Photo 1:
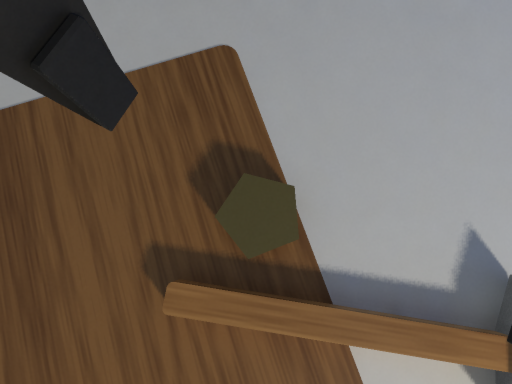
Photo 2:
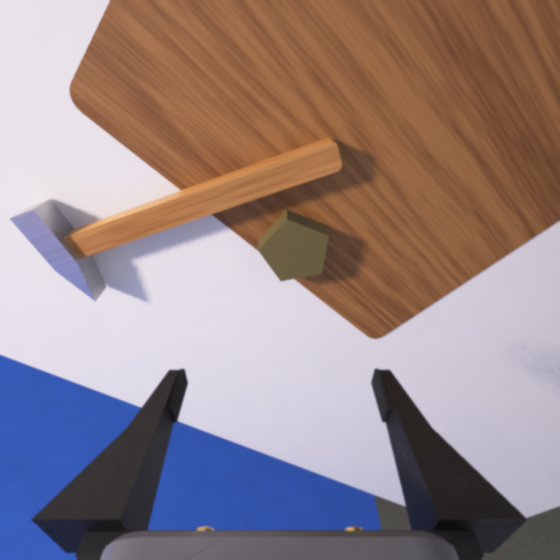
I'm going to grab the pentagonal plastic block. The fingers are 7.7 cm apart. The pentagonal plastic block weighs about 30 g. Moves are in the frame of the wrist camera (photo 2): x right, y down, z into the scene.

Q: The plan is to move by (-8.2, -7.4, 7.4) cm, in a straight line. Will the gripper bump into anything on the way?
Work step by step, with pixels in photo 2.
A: Path of the gripper's tip: (279, 375) to (151, 225)
Height above the table: 13.9 cm to 3.6 cm
Nothing is in the way.
Answer: No.

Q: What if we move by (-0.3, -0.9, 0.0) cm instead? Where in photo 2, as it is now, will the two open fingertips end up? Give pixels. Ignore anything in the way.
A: (179, 353) and (364, 354)

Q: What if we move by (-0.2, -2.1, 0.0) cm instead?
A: (181, 324) and (367, 324)

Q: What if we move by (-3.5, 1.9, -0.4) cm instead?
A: (97, 425) and (288, 425)

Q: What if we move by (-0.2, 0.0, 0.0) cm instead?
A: (182, 375) and (367, 375)

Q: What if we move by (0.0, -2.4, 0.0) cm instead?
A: (186, 318) and (372, 318)

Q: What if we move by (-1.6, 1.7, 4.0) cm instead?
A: (177, 386) and (320, 386)

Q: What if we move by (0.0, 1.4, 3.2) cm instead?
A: (204, 383) and (354, 383)
